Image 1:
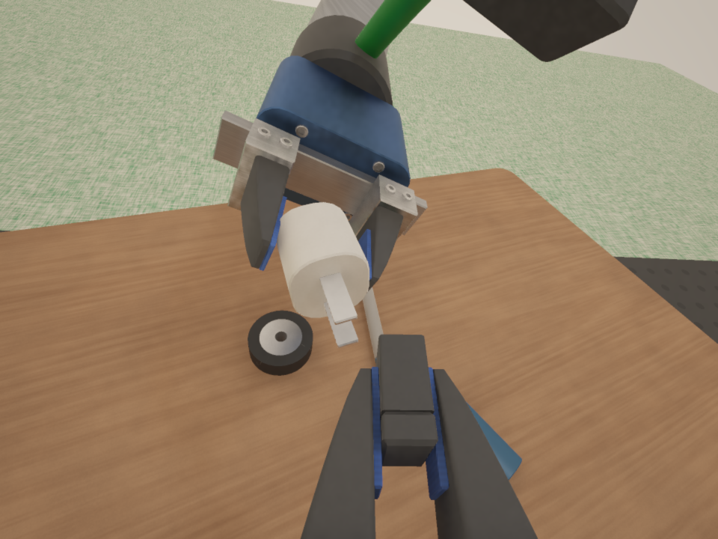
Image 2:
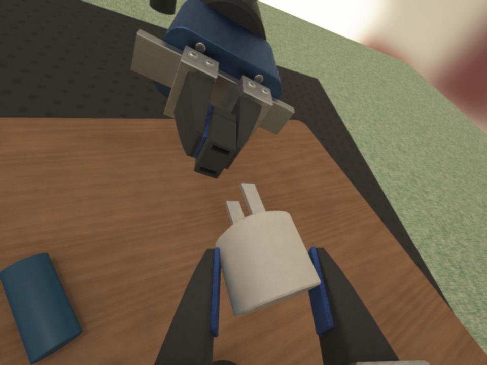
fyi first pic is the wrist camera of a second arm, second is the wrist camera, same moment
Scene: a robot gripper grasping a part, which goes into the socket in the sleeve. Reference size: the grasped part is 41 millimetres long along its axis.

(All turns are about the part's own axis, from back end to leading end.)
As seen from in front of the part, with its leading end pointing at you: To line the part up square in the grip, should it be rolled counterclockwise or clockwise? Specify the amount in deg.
30 degrees clockwise

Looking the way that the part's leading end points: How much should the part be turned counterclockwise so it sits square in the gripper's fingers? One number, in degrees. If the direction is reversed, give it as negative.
+30

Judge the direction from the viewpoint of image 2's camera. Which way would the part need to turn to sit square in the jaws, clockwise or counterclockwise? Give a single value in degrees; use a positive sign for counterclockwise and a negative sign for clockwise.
+30

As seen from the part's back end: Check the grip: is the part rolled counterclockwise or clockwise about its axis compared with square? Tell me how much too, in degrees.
30 degrees clockwise

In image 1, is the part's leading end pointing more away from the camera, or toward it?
Toward
